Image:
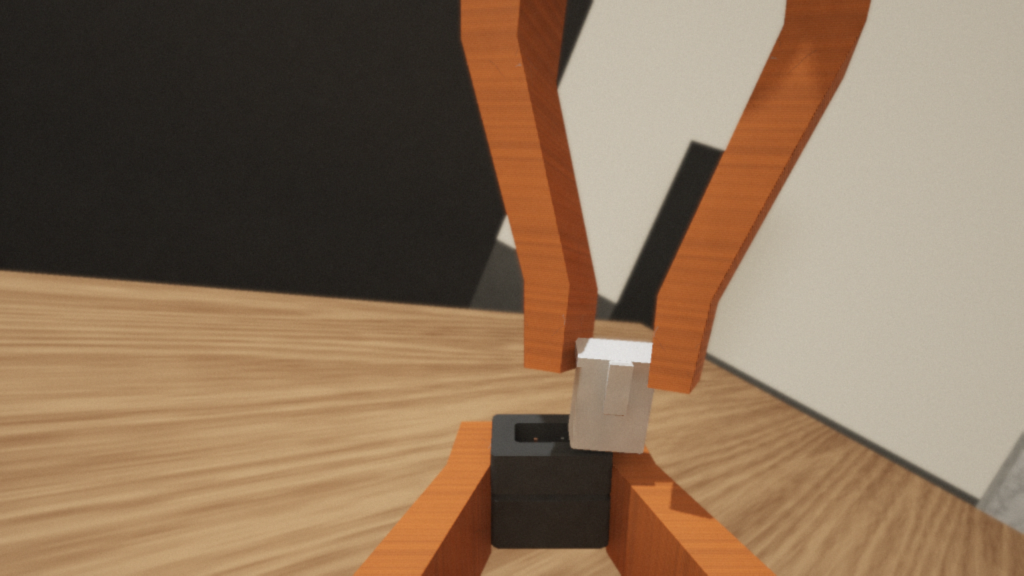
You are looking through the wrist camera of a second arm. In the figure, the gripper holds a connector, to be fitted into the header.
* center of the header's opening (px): (549, 432)
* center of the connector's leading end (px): (604, 440)
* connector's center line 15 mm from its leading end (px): (614, 377)
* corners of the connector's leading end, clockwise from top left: (567, 426), (636, 431), (643, 454), (570, 449)
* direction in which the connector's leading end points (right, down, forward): [-0.07, 0.93, 0.36]
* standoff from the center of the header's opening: 2 mm
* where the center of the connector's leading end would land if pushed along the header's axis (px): (604, 449)
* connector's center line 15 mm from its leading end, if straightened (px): (607, 373)
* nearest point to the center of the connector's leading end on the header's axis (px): (549, 423)
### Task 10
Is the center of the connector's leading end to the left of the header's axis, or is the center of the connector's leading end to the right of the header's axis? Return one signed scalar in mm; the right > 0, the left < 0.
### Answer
12
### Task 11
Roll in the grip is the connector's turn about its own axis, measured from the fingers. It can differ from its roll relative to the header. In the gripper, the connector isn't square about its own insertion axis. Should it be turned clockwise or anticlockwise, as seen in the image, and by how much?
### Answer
clockwise, 21°
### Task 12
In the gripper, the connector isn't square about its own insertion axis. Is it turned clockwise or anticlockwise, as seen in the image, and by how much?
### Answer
anticlockwise, 21°
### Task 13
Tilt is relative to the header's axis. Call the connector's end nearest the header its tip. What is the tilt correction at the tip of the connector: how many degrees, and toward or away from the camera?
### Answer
6° toward the camera
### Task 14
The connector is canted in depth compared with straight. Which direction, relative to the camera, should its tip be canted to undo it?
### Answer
Toward the camera
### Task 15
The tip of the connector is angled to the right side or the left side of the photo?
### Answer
It is angled to the left side.
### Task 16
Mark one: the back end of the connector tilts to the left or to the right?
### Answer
right
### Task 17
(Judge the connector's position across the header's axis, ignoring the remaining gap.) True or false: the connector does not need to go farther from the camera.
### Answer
False
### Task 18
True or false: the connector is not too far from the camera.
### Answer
True
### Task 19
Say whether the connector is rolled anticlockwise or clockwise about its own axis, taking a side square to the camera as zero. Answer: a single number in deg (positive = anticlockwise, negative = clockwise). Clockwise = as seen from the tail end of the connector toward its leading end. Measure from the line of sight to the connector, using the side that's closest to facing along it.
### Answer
12
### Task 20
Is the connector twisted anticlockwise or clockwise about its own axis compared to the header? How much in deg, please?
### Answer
1° clockwise
